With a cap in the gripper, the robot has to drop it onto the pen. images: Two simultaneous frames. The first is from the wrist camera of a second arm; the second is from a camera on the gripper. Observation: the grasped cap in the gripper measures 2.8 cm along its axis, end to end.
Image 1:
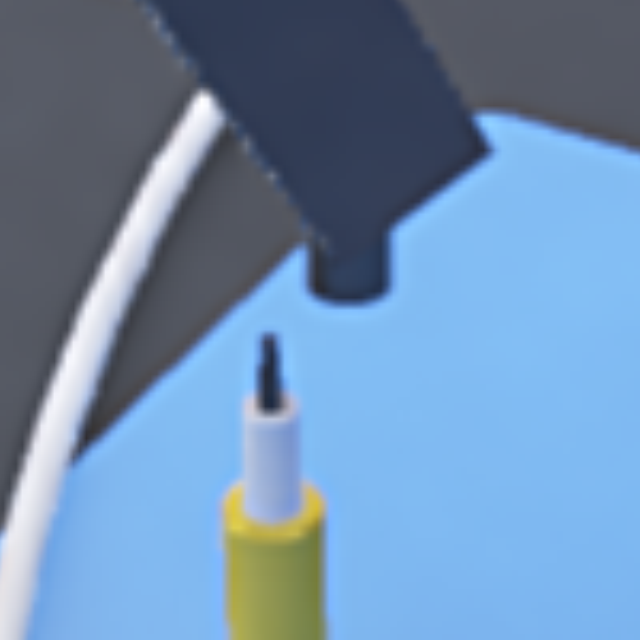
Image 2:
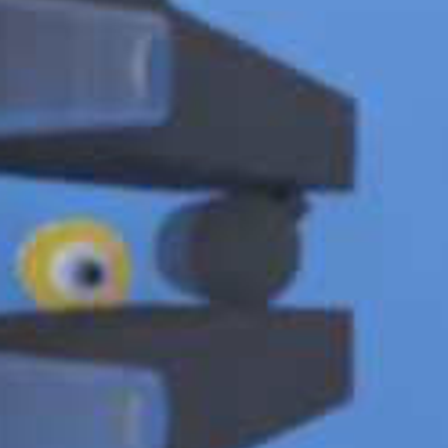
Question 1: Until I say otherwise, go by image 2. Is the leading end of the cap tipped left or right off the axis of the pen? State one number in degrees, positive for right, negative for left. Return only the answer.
0

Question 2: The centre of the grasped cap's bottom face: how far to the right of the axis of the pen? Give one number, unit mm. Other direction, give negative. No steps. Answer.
+11

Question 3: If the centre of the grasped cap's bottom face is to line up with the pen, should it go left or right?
Left

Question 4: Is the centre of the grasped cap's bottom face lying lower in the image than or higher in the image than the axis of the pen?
Higher

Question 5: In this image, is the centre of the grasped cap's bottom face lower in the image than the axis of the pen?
No
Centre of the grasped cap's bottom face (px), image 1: (348, 283)
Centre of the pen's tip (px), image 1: (268, 337)
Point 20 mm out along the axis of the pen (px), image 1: (264, 191)
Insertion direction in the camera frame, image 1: [-0.02, 0.81, 0.59]
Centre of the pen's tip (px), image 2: (94, 275)
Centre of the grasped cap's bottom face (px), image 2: (201, 249)
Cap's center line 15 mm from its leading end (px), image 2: (222, 250)
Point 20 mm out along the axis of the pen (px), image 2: (109, 279)
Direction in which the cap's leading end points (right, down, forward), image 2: [-0.16, 0.00, 0.99]
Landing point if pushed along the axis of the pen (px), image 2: (198, 249)
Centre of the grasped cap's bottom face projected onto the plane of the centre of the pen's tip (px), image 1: (348, 300)
